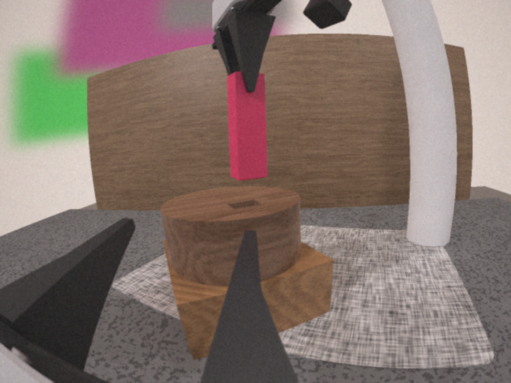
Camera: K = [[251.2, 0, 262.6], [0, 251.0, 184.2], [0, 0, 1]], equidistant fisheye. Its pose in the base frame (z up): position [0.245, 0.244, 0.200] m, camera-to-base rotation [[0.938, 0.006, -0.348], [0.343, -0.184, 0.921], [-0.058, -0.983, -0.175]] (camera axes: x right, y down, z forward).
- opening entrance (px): x=244, y=204
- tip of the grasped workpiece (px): x=248, y=177
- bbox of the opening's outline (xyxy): [227, 199, 263, 209]
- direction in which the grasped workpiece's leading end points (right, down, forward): [0.03, 0.97, 0.23]
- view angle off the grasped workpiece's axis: 78.6°
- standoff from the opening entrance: 22.1 mm
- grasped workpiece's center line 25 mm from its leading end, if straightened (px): x=246, y=145
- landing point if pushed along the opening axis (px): x=250, y=204
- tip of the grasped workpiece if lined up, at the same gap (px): x=242, y=177
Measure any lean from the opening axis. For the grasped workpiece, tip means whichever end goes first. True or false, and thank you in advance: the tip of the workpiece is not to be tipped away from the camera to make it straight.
True
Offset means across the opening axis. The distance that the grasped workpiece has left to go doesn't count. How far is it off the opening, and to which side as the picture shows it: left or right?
4.9 mm to the right
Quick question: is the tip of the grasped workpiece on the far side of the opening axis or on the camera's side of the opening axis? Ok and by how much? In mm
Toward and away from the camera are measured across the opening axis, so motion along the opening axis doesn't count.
Can't tell exactly from this view: somewhere between 14.0 mm to the camera's side and 0.0 mm. I'd look again from closer, or from another side.
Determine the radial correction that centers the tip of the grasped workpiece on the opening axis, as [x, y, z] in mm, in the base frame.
[-5.9, 1.1, 0.0]
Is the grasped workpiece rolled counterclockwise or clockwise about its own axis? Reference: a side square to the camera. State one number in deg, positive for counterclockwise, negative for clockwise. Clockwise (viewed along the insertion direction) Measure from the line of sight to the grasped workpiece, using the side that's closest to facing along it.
23.7
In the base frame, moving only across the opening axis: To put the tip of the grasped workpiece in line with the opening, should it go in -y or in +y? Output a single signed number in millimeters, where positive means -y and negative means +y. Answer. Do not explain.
-1.1
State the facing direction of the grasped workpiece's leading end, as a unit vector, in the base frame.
[-0.05, 0.04, -1.00]
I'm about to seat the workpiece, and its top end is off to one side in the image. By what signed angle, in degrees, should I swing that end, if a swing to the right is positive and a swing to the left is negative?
-1.5°
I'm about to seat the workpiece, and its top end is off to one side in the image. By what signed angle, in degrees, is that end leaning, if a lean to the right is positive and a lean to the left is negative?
1.5°
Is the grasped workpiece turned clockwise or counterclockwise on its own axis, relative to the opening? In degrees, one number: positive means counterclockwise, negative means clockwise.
2.0
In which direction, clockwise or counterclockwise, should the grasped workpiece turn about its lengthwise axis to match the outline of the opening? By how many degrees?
2.0° clockwise
